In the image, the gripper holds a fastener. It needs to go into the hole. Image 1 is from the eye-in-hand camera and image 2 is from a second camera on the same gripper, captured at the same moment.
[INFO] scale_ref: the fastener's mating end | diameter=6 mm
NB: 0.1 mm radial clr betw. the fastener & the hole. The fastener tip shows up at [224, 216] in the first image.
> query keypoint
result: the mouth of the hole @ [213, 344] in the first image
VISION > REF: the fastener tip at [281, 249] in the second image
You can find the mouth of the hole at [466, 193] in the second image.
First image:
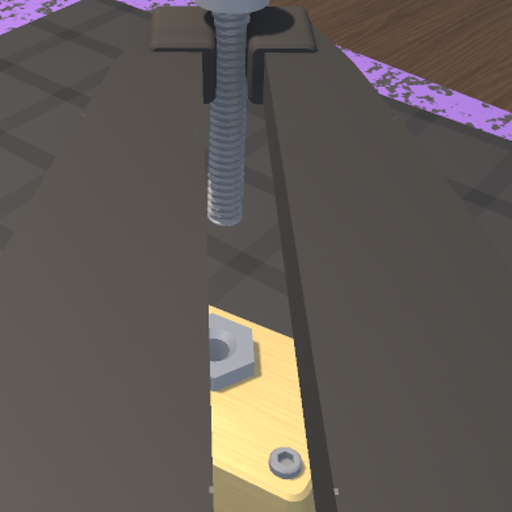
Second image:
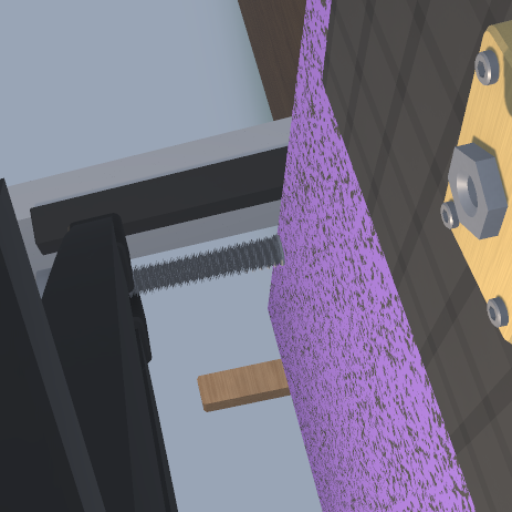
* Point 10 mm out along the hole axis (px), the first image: [214, 302]
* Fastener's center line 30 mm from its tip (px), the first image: [229, 54]
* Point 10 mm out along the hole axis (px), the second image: [410, 206]
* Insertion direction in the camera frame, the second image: [0.97, -0.22, -0.13]
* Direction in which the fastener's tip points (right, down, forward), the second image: [0.97, -0.21, -0.14]
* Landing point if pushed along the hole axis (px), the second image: [486, 203]
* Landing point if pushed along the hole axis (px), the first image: [220, 375]
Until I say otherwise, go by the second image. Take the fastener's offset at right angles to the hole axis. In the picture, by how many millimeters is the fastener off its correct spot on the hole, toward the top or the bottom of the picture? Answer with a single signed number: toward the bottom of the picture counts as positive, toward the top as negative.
+2.5 mm
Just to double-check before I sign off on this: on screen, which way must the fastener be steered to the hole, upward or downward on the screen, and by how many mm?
Upward, 2.5 mm
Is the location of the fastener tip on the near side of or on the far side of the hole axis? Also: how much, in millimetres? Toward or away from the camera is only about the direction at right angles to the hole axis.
Near side, 7.7 mm
